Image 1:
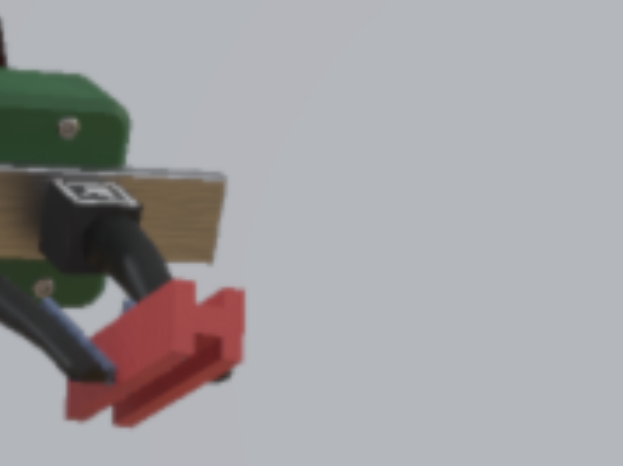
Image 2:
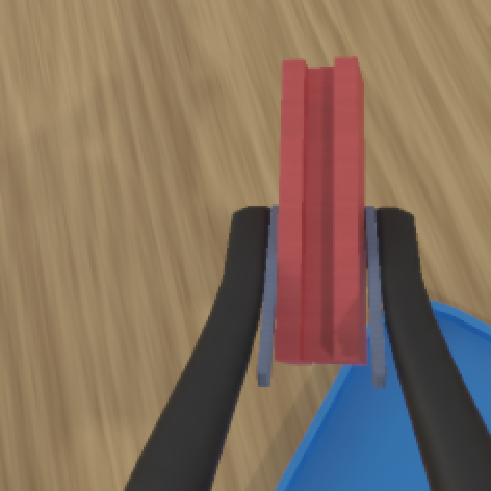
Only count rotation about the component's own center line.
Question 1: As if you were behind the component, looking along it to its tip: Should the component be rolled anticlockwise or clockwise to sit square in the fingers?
Clockwise
